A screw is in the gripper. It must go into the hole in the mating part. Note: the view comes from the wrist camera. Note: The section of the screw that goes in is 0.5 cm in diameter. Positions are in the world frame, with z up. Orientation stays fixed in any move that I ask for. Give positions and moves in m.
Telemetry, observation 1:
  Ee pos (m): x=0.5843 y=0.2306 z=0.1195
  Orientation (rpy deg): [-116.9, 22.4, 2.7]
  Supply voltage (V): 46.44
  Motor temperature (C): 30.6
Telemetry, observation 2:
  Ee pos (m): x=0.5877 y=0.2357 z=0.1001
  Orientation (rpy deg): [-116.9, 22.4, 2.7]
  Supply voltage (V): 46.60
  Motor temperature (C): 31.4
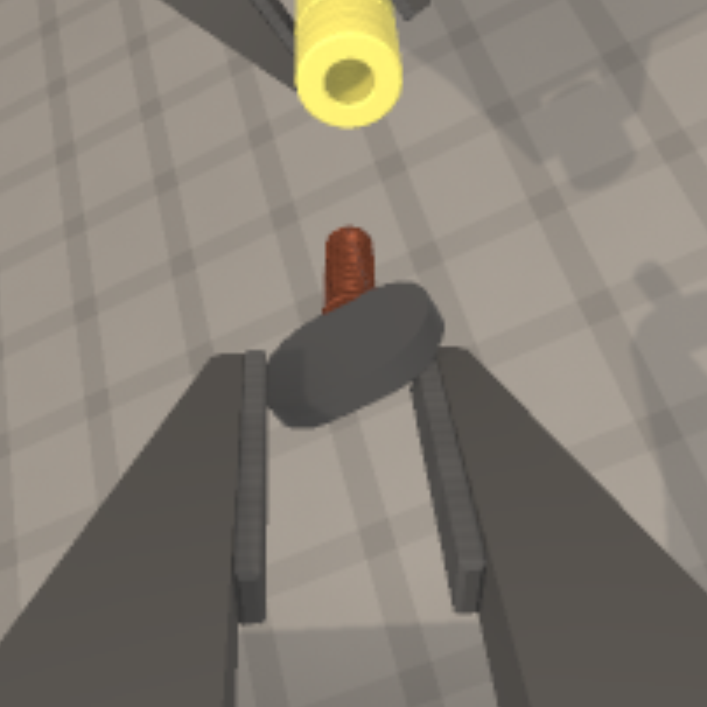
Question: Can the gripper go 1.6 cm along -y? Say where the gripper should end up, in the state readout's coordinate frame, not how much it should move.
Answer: x=0.5877 y=0.2197 z=0.1001
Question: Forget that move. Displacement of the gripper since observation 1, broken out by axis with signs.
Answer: x=0.0034 y=0.0051 z=-0.0194
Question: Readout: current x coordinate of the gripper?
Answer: 0.5877 m
